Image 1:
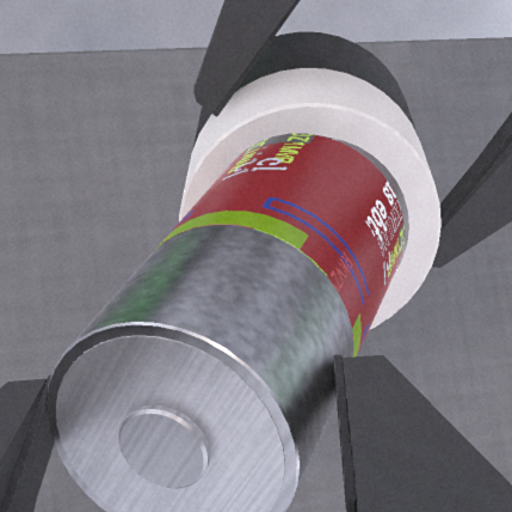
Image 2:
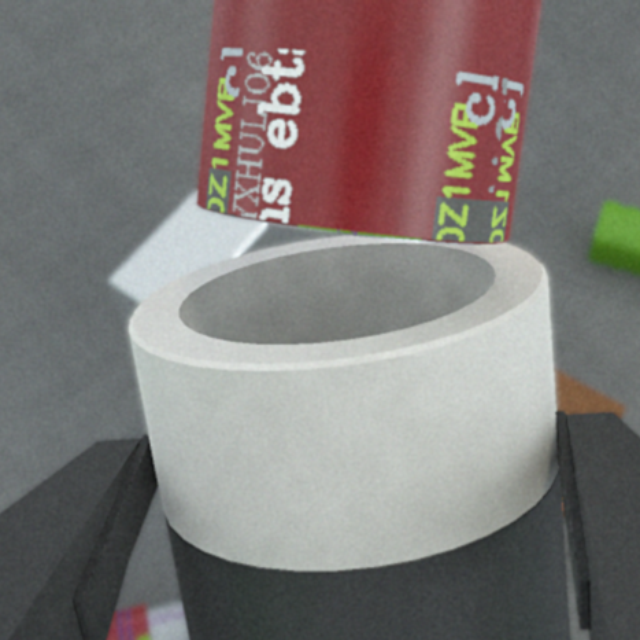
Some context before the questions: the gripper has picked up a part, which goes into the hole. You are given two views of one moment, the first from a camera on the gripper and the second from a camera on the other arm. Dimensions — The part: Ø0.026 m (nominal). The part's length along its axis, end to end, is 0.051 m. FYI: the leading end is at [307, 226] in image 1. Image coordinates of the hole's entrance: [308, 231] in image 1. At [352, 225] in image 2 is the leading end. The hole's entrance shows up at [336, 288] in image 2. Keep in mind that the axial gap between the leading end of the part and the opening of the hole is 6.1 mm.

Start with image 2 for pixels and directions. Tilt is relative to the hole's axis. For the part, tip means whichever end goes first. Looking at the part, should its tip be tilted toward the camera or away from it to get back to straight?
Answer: away

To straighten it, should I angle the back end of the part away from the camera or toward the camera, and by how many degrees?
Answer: Toward the camera, 10 degrees

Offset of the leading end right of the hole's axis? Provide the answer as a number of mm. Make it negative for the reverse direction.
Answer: +2.0

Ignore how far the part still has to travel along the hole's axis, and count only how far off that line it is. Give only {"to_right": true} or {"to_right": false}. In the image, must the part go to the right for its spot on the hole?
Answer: {"to_right": false}

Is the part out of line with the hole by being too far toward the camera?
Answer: Yes

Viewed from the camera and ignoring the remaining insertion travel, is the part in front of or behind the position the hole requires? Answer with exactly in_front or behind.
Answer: in_front

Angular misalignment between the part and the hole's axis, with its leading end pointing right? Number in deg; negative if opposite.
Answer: -14
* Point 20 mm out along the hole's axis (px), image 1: [312, 297]
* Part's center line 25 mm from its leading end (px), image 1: [248, 317]
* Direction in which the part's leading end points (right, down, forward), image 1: [0.35, -0.49, 0.80]
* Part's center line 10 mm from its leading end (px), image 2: [366, 102]
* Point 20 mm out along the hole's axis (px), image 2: [306, 53]
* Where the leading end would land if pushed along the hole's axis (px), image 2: [361, 295]
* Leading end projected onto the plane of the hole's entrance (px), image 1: [306, 208]

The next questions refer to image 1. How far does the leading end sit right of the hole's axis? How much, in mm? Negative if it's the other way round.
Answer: -0.2

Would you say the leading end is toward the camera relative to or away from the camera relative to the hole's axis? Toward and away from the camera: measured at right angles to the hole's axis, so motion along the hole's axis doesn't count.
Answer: Toward

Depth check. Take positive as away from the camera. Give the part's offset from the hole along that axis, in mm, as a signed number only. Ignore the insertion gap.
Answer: -3.4
